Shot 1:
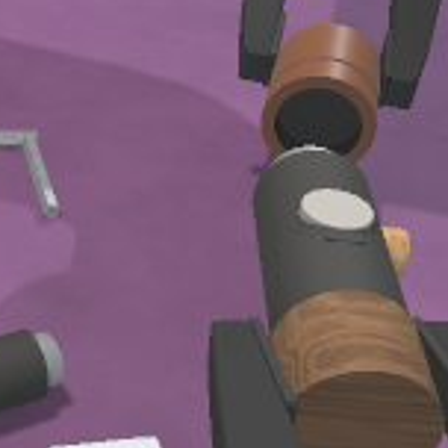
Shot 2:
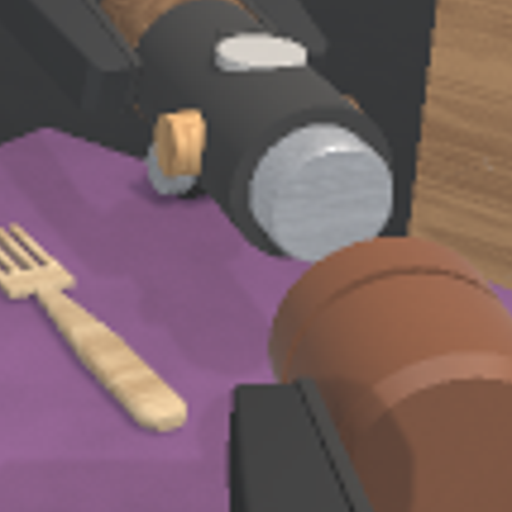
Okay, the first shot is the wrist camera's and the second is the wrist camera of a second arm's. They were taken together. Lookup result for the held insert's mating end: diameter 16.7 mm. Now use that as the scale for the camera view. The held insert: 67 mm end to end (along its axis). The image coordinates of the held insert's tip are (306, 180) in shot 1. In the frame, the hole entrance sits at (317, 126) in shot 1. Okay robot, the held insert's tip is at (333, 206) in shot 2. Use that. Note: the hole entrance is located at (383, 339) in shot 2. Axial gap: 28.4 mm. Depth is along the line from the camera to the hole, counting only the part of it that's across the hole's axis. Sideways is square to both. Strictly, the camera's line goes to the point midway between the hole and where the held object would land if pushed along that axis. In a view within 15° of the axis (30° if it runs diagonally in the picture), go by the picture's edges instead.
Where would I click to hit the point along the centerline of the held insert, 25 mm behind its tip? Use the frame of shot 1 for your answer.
(322, 255)
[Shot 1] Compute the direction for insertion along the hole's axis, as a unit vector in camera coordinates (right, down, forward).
[0.29, -0.58, 0.76]
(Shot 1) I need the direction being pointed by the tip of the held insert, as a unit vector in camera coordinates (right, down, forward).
[0.10, -0.56, 0.82]
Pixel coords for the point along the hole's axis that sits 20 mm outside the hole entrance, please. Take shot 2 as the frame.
(340, 263)
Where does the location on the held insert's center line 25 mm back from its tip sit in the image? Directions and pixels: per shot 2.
(258, 129)
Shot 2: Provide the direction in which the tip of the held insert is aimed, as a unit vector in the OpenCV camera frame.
[0.19, 0.44, -0.88]
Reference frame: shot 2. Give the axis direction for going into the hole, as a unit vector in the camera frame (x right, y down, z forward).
[0.00, 0.39, -0.92]
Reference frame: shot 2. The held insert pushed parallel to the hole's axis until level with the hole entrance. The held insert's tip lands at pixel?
(394, 307)
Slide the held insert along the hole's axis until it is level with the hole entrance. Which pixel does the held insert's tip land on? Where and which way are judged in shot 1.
(318, 110)
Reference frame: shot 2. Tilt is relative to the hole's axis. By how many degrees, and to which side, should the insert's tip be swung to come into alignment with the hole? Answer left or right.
8 degrees, left
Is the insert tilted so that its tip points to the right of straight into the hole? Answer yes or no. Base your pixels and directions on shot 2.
yes
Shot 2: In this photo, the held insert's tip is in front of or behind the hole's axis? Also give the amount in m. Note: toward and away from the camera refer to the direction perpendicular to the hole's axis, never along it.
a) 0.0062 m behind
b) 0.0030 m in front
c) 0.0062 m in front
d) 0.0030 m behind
b
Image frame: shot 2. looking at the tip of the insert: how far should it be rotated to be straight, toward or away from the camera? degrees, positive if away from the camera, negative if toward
-9°
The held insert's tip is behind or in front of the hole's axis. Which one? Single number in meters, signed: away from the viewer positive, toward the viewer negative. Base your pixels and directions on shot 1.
-0.0040
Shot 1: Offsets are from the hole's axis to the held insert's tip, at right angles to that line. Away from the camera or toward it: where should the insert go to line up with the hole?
Away from it
